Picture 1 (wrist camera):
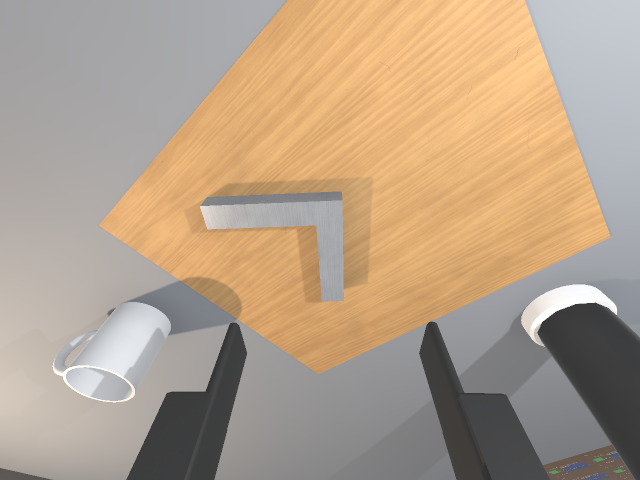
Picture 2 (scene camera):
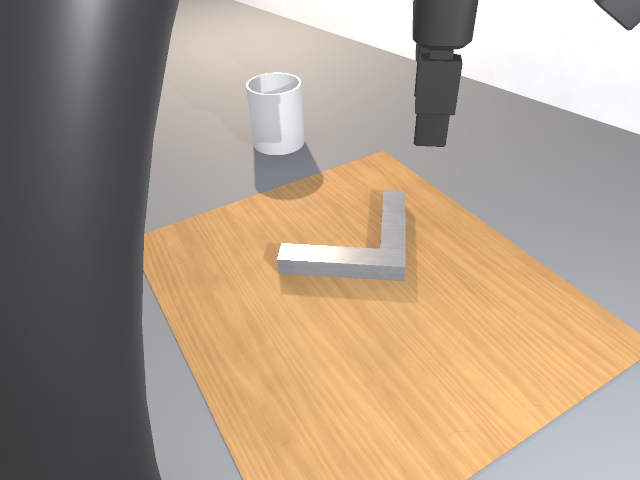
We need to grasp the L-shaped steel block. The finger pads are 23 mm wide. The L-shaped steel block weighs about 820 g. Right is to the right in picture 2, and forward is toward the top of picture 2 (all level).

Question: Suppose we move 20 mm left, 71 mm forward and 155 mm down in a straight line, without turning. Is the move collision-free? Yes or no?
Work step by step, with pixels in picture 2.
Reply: Path of the gripper's tip: [428, 119] to [384, 221]
Height above the table: 166 mm to 10 mm
After 163 mm, a finger hits the L-shaped steel block at [392, 243].
Answer: No
